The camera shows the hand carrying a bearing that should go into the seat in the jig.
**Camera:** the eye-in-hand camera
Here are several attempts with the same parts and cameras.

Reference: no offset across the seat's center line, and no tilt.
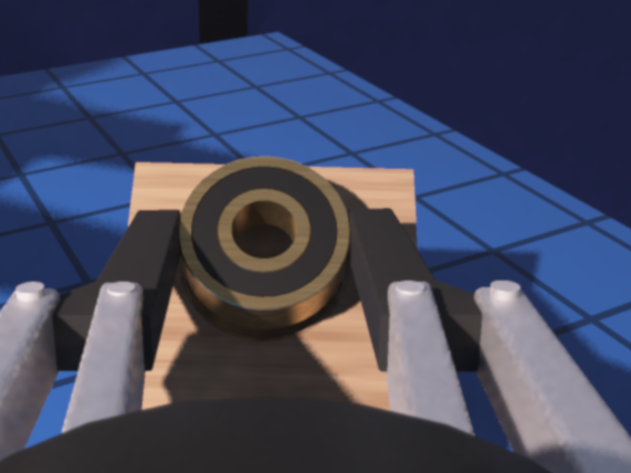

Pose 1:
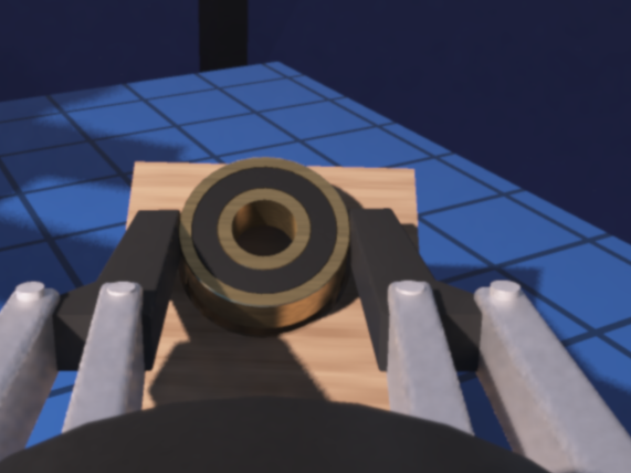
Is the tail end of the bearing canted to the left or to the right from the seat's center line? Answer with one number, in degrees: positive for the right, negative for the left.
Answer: 0
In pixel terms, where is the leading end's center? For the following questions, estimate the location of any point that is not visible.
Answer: (264, 252)
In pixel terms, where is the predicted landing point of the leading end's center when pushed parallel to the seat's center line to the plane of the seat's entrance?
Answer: (264, 257)

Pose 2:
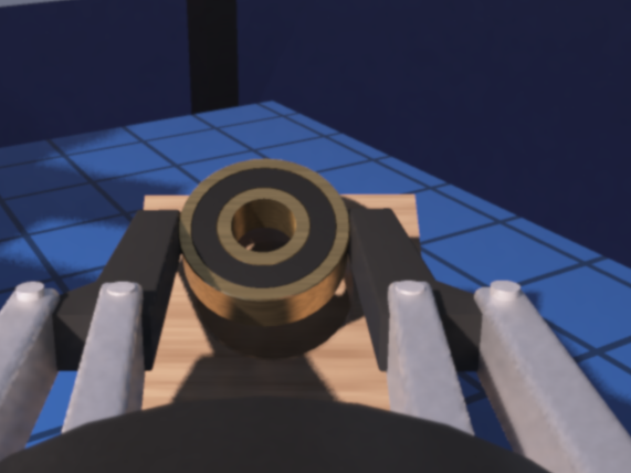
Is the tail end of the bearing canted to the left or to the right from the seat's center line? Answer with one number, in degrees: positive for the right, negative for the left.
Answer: -1
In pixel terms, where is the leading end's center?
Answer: (264, 253)
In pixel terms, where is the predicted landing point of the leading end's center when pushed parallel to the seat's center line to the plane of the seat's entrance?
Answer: (265, 278)

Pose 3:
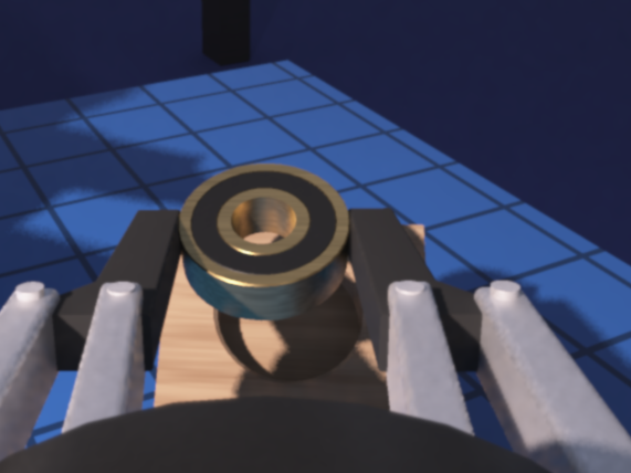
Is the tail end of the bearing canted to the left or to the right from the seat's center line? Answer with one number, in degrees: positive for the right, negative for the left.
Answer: -2
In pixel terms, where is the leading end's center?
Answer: (264, 255)
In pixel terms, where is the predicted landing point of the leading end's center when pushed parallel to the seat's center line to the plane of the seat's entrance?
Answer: (265, 307)

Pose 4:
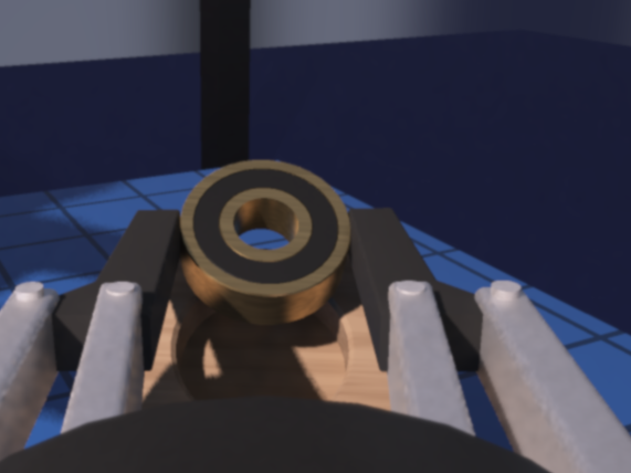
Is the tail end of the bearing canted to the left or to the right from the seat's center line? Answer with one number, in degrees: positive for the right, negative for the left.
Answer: 4
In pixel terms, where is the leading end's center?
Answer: (262, 253)
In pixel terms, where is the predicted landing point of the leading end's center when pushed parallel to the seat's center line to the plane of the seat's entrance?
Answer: (262, 267)

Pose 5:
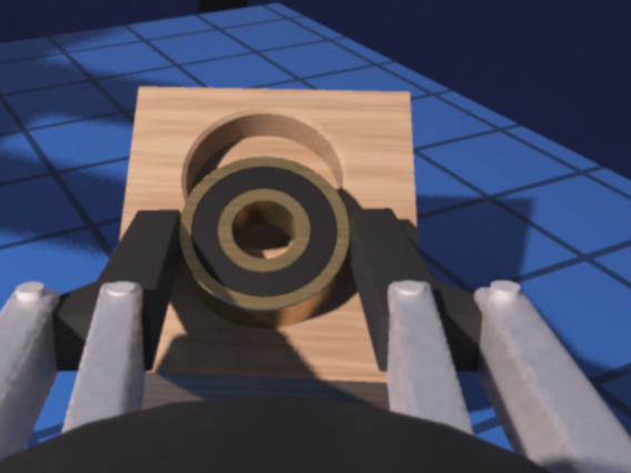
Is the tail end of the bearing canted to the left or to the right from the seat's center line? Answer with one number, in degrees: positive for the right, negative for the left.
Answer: 0
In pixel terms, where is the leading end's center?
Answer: (264, 251)
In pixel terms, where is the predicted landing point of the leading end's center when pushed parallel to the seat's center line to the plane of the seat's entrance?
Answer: (264, 251)

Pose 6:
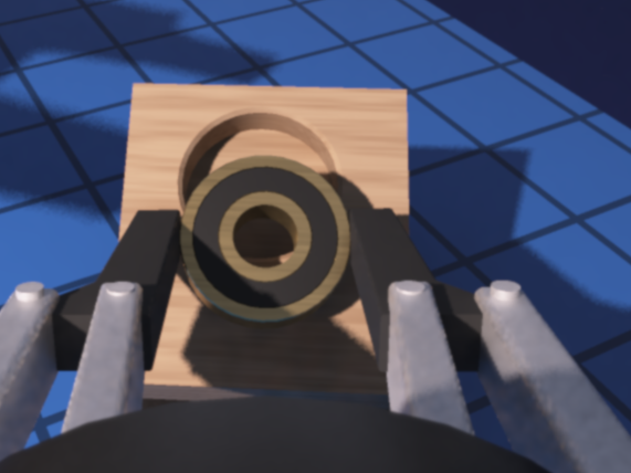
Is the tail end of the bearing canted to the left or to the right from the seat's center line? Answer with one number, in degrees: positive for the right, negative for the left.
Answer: 2
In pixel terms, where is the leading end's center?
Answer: (263, 247)
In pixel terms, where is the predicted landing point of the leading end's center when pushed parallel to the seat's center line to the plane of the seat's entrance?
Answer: (263, 253)

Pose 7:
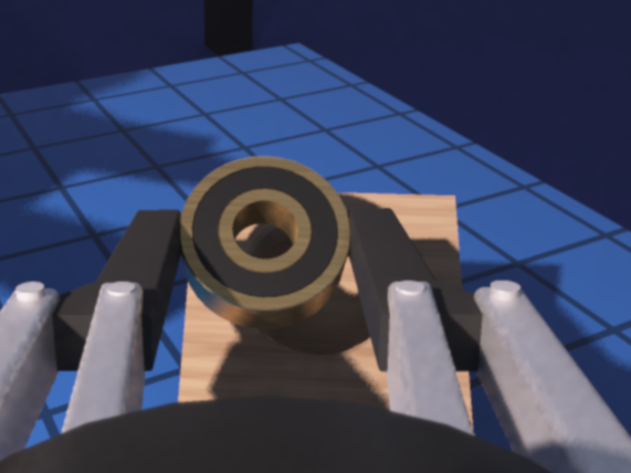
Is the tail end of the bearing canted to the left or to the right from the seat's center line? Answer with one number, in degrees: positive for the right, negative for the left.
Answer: 2
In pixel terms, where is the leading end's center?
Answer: (263, 251)
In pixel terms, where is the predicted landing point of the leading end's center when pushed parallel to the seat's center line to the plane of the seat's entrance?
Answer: (263, 288)
